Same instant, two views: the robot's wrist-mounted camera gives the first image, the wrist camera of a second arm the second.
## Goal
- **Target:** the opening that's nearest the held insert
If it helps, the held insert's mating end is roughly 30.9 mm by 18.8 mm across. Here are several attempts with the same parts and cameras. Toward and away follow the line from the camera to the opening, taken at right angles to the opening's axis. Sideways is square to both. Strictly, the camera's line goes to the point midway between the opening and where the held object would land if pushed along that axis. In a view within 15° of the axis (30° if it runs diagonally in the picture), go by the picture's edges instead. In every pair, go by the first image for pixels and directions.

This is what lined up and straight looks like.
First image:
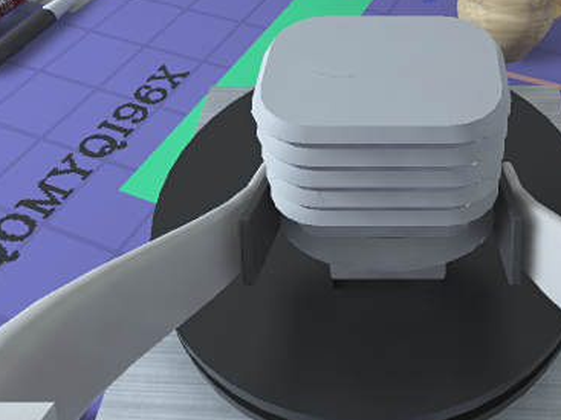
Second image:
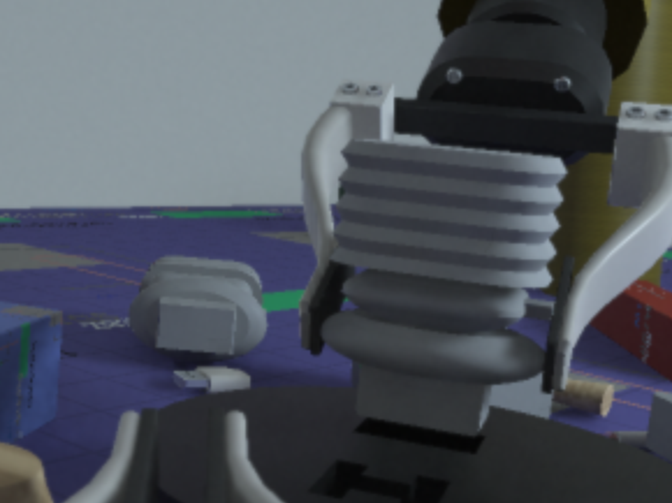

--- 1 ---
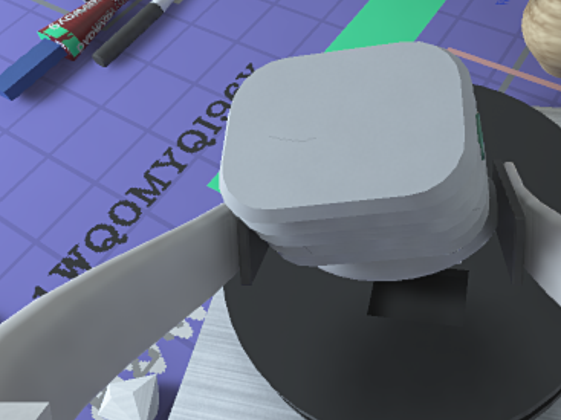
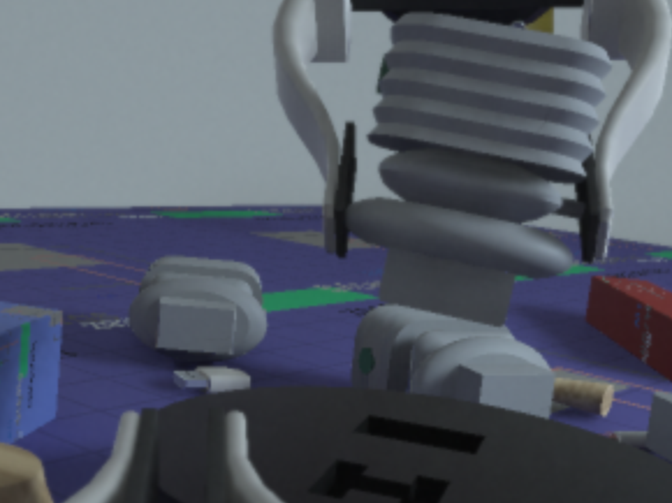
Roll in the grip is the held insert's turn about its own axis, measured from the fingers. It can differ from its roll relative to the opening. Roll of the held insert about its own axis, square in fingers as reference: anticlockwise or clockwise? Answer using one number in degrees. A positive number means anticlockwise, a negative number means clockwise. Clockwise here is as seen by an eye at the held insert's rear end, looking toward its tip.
1

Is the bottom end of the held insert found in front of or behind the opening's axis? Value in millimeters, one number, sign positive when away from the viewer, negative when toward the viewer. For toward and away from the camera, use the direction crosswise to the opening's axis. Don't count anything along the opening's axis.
2.8

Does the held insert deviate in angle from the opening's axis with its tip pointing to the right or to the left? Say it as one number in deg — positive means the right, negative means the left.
7

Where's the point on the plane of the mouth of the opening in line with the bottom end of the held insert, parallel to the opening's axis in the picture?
(415, 284)

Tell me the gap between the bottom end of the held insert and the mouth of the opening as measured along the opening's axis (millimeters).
32.4 mm

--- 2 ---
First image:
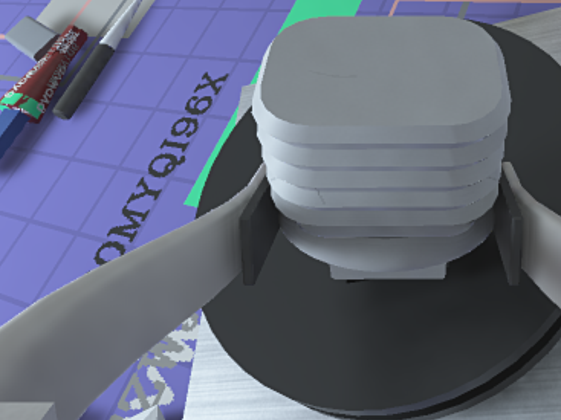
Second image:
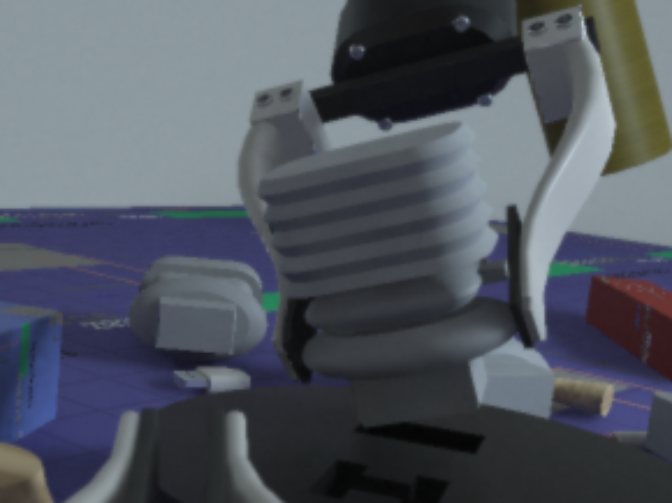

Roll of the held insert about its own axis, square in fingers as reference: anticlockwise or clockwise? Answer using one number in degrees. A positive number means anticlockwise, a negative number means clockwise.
0

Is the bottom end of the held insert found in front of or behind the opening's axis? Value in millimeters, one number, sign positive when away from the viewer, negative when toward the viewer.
-3.8

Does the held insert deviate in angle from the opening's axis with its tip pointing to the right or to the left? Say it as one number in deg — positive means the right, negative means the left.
-21

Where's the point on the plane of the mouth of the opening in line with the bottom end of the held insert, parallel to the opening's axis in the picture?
(396, 259)

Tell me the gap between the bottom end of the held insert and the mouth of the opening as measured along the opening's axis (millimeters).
6.2 mm

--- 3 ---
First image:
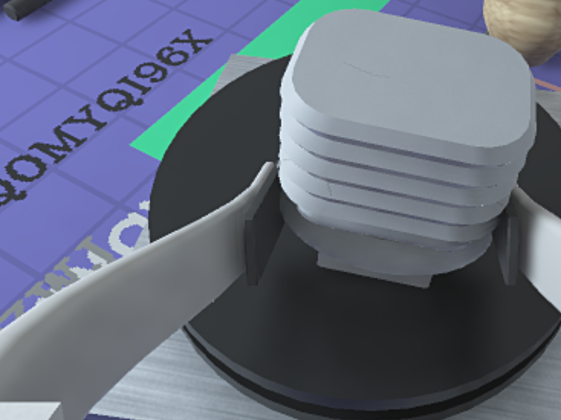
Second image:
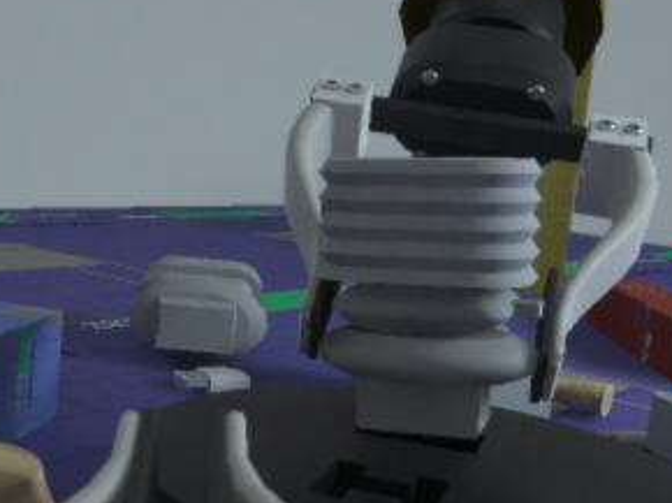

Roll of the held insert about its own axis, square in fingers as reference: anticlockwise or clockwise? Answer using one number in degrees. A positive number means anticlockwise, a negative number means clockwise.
-8

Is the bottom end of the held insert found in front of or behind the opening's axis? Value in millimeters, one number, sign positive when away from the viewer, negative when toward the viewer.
-3.1

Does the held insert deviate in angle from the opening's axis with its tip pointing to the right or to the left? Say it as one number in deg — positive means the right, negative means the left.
-5

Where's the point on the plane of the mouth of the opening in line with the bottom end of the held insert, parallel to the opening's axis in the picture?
(377, 252)

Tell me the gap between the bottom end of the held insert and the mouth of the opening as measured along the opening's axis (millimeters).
1.5 mm

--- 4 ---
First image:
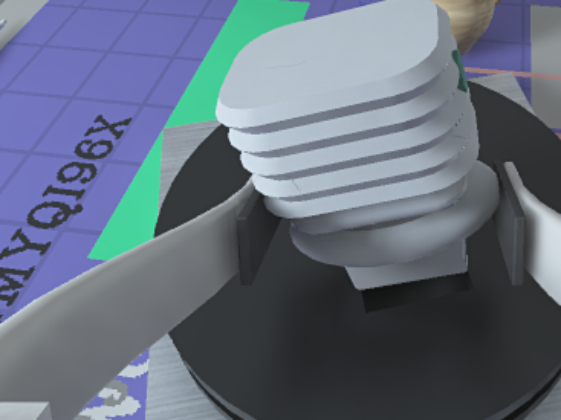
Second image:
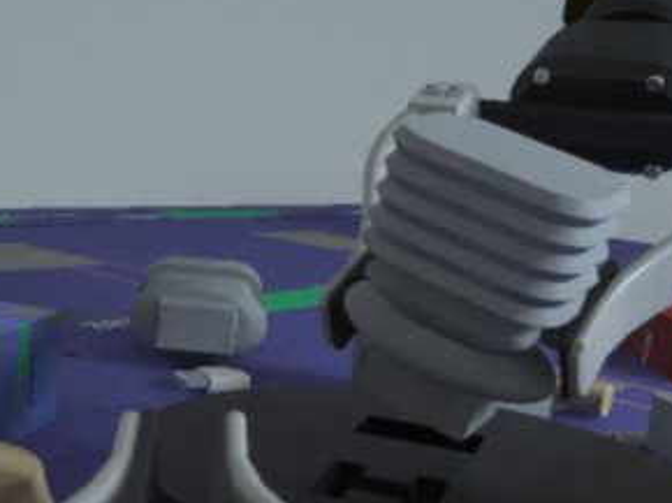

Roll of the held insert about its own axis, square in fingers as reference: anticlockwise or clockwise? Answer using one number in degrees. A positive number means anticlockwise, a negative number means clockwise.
-1

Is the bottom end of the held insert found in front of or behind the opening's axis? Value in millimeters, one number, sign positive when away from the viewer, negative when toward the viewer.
0.0

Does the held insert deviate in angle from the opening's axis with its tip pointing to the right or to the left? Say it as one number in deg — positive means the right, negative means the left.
16

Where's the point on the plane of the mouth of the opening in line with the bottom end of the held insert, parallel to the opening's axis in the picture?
(412, 271)

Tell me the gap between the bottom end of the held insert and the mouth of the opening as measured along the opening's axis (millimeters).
8.3 mm
